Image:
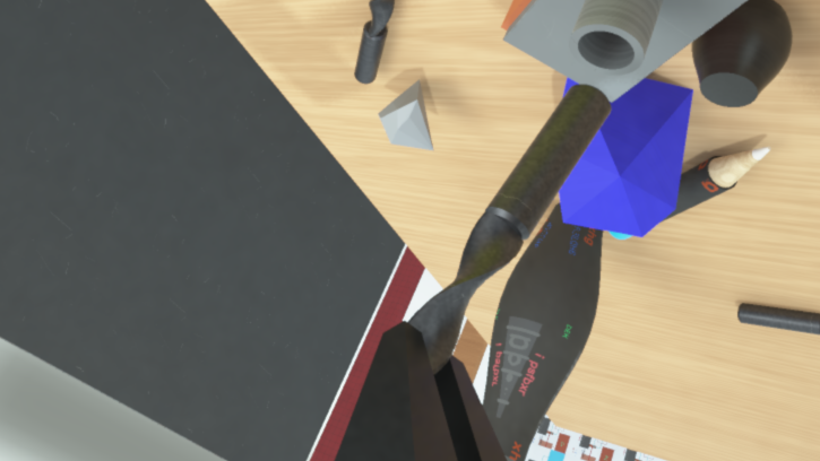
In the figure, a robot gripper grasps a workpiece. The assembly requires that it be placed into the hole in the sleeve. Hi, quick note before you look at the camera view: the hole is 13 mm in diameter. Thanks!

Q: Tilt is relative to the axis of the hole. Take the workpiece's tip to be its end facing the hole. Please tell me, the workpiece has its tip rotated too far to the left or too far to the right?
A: Too far to the right.
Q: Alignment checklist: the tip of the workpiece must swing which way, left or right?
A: left
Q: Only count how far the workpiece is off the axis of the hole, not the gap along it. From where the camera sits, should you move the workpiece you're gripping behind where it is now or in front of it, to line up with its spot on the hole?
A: In front
